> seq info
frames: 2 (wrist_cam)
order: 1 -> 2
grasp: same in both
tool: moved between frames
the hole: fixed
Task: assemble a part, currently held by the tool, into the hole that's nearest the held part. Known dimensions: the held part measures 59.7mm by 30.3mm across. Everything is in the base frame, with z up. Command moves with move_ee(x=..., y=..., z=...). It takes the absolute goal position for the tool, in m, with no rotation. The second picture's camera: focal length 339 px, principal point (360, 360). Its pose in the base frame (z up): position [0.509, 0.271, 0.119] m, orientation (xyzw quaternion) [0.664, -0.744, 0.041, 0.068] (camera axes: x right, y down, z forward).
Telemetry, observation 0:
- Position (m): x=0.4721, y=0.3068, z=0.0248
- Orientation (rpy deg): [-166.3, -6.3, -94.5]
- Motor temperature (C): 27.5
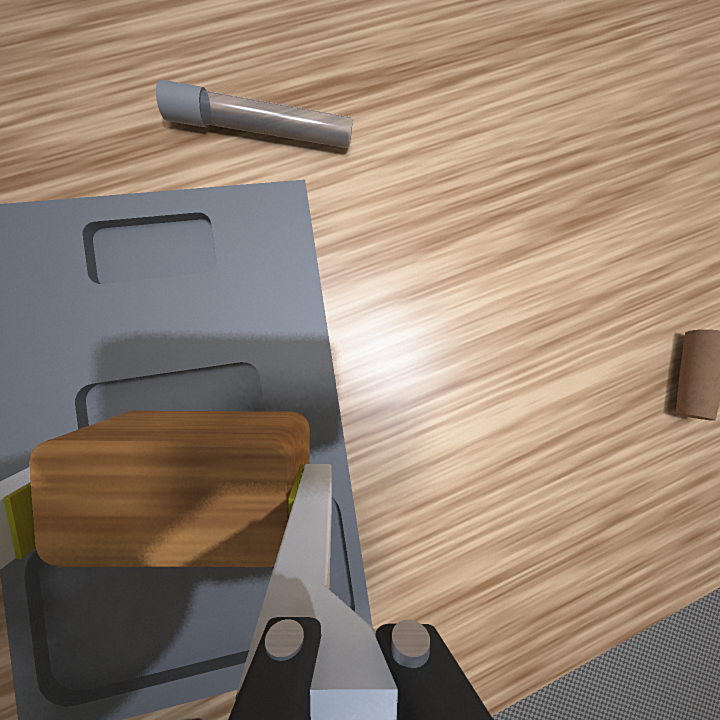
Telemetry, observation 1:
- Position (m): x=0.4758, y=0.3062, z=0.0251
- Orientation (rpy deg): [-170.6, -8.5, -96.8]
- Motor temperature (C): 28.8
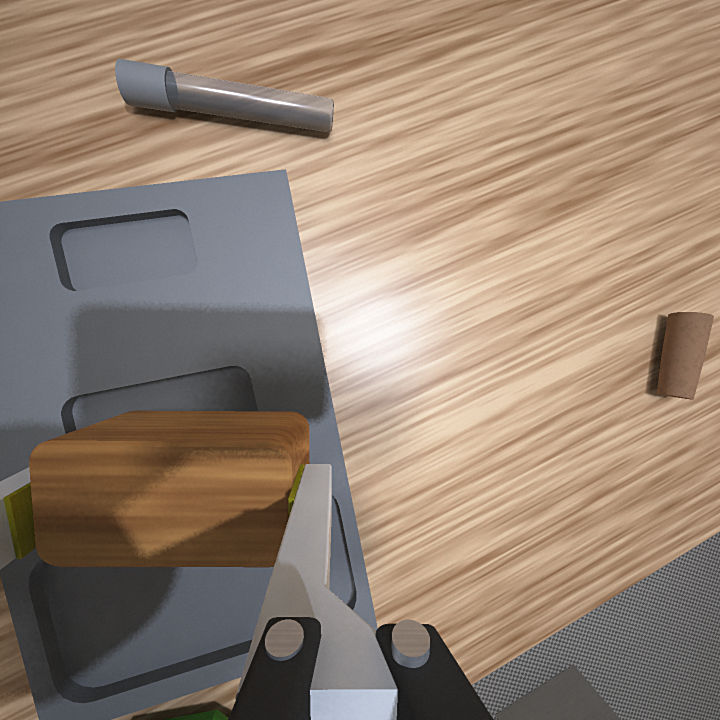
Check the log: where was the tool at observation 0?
x=0.4721, y=0.3068, z=0.0248
